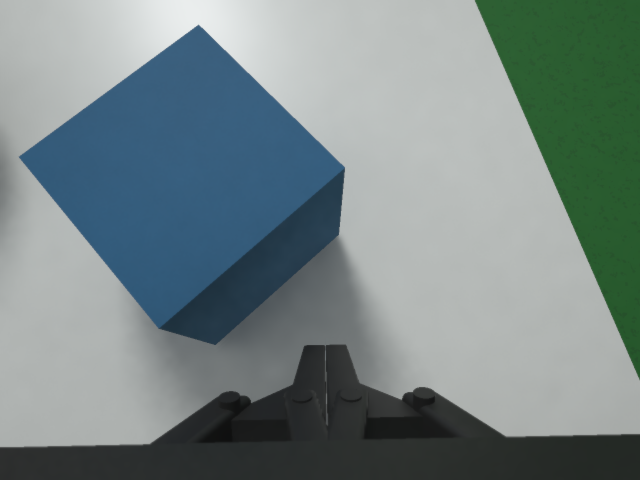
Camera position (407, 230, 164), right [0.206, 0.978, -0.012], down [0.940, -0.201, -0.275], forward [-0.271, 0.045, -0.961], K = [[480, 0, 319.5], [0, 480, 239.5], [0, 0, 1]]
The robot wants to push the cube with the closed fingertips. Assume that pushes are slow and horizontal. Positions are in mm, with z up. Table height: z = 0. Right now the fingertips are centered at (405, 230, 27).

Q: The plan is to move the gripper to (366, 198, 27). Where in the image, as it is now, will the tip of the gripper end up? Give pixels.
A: (192, 256)

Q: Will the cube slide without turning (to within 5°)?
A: No

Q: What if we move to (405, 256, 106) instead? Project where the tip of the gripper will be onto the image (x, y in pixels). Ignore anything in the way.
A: (537, 311)

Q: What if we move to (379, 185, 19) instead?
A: (160, 314)

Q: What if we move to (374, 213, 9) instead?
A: (254, 283)

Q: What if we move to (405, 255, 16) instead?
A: (407, 349)

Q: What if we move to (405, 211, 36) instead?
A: (254, 383)

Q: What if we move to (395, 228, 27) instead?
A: (312, 334)

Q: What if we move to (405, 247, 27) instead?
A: (386, 355)

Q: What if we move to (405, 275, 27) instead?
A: (483, 334)
